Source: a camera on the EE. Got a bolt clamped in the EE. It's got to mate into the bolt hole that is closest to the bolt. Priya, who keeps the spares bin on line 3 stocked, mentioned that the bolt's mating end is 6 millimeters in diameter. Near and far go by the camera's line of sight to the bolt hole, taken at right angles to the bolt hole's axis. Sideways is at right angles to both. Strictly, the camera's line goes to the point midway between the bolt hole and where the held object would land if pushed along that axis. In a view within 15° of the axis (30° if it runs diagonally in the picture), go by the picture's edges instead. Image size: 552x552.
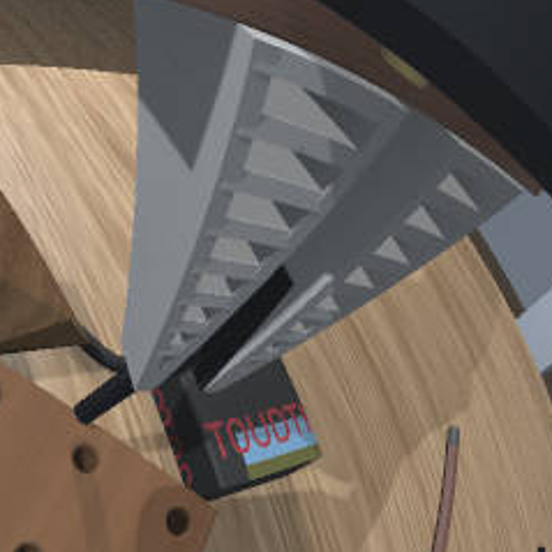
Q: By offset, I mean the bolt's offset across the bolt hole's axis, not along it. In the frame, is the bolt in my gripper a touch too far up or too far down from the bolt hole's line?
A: up

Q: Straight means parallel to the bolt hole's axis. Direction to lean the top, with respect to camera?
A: Toward the camera.
